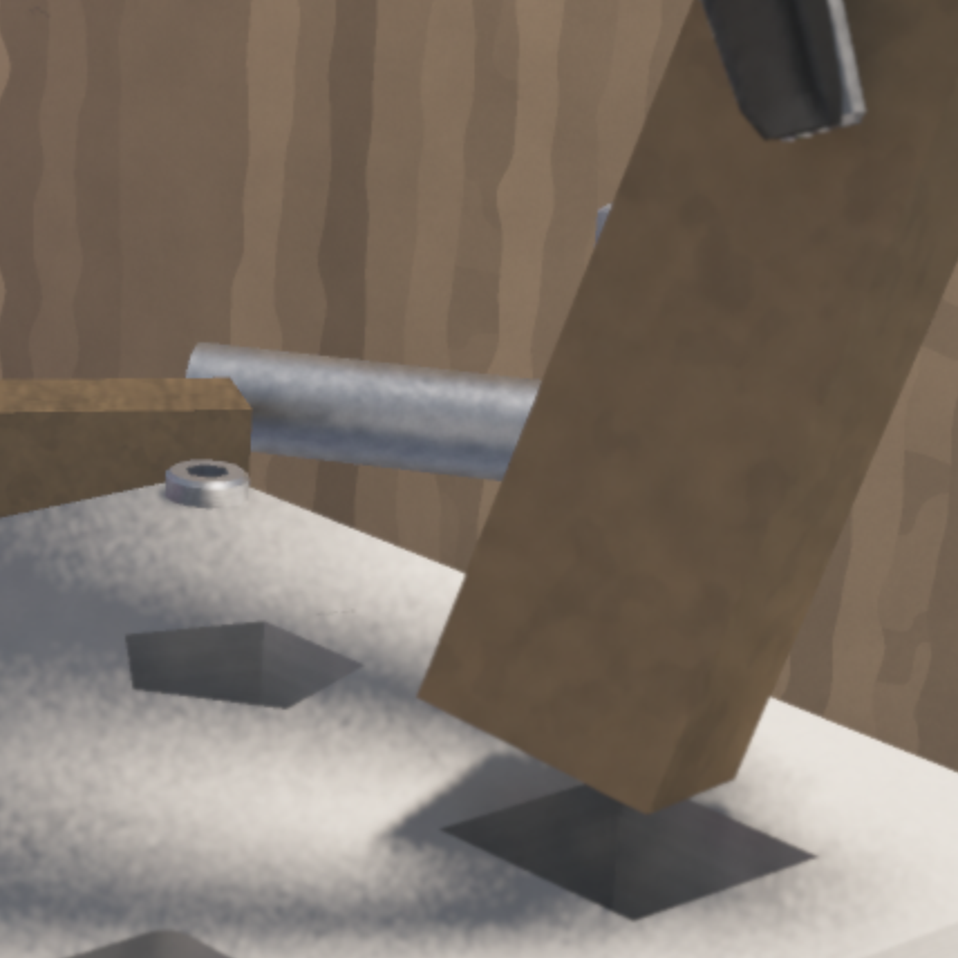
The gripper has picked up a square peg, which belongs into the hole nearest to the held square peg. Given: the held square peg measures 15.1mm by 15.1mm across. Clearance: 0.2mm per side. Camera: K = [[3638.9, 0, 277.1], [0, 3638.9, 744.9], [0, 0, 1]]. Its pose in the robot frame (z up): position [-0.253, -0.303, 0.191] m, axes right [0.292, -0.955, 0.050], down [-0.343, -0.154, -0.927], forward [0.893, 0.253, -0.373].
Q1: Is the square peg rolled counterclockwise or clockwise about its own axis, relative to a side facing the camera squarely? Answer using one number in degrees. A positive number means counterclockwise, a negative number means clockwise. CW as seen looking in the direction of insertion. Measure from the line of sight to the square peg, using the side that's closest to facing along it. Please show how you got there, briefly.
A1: Across its tip, its midline runs from (467, 683) to (692, 796)
Square to the camera, that would run from (457, 689) to (700, 789)
So it's rolled about 17° clockwise
So: -17

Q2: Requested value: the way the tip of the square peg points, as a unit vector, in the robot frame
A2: [-0.15, 0.27, -0.95]

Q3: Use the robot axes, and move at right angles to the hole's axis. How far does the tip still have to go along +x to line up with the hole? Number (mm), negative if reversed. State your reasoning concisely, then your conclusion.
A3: Move right ≈ 3.4 mm, along [0.18, -0.98, 0.00]
Move to the far side ≈ -3.1 mm, along [0.98, 0.18, 0.00]
x: 3.4 × 0.18 + -3.1 × 0.98 = -2.4 mm
So: -2.4

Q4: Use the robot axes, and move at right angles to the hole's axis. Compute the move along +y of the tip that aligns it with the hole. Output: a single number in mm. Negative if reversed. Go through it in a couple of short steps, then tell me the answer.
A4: Move right ≈ 3.4 mm, along [0.18, -0.98, 0.00]
Move to the far side ≈ -3.1 mm, along [0.98, 0.18, 0.00]
y: 3.4 × -0.98 + -3.1 × 0.18 = -3.9 mm
So: -3.9

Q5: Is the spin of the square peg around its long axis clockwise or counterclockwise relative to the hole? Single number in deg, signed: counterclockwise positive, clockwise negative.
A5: 21

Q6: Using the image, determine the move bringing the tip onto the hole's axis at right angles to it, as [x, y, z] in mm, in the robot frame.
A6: [-2.4, -3.9, 0.0]

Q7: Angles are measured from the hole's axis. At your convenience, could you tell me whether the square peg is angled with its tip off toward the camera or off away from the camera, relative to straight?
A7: Toward

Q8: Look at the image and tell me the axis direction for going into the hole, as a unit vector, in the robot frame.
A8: [0.00, 0.00, -1.00]

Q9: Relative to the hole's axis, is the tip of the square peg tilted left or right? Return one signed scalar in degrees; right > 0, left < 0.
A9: -17

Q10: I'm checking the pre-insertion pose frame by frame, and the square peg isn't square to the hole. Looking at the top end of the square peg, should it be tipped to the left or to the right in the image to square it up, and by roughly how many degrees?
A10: To the left, about 17°

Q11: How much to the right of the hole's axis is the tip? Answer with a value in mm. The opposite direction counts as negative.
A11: -3.4

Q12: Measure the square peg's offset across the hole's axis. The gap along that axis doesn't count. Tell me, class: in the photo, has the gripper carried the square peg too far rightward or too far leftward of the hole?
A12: It has carried it too far leftward.

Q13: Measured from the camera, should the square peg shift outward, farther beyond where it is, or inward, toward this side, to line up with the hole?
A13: Inward

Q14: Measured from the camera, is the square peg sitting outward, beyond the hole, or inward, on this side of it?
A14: Outward

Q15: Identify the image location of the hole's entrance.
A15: (628, 843)

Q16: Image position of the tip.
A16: (578, 739)

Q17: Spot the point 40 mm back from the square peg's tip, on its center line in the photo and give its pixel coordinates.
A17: (849, 83)

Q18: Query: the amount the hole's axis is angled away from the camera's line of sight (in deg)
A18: 67 degrees

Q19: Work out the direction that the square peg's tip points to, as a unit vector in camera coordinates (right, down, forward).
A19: [-0.35, 0.89, 0.29]

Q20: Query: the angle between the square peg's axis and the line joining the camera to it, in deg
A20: 75 degrees

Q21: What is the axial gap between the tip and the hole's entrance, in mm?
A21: 4.9 mm

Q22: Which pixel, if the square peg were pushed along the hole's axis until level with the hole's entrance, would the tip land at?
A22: (571, 817)

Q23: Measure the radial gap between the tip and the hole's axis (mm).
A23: 4.6 mm
